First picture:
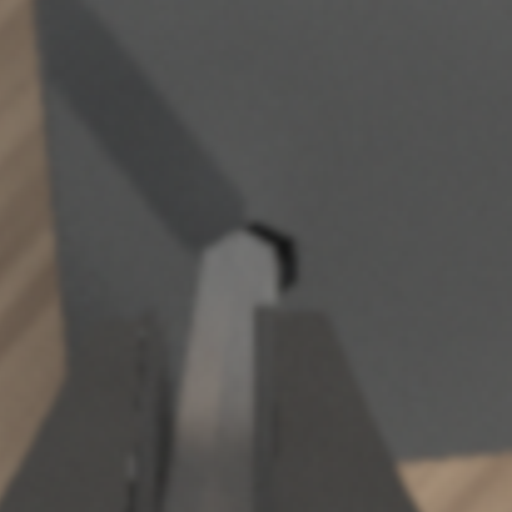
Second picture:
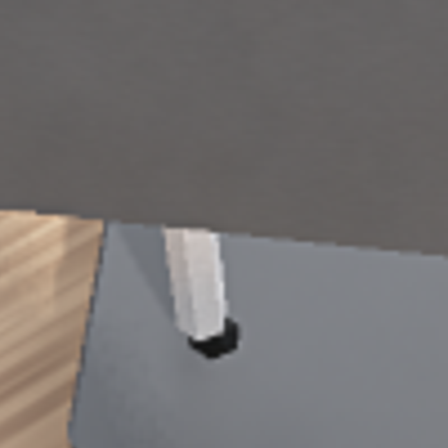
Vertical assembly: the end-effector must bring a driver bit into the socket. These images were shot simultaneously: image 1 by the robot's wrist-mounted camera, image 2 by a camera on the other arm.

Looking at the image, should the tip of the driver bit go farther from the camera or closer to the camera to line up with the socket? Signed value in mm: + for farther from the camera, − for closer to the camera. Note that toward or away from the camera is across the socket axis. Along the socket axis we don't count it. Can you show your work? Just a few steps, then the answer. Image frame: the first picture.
The first picture: leading end at (240, 267), socket at (259, 263)
The second picture: leading end at (202, 320), socket at (214, 335)
Let g be the gap along the axis, d the offset away from the first picture's camera, and s the offset to the right in the first picture
s ≈ -1.1 mm
In the first picture it looks 0.2 mm out along the axis: 0.3 g + 0.95 d + 0.01 s = 0.2
In the second picture it looks 1.4 mm out along the axis: 0.53 g - 0.82 d - 0.21 s = 1.4
Solving: g = 1.7 mm, d = -0.3 mm
Answer: 0.3
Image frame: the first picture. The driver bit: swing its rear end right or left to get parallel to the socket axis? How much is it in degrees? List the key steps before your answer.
Leading end at (240, 267)
30 mm back along its center line: (216, 482)
If it were straight, that would be at (238, 472)
The difference has a component of 22.1 px left
At about 21.7 px/mm, that's 22.1 / 21.7 = 1.0 mm
Its rear end leans asin(1.0 / 30) = 2° that way, so its leading end points right
Answer: 2° right
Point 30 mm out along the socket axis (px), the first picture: (262, 464)
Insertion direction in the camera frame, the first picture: [-0.04, -0.11, 0.99]
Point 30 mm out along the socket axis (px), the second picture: (203, 139)
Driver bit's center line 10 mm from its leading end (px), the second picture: (194, 260)
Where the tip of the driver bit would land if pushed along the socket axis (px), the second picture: (203, 330)
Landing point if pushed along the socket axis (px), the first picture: (240, 258)
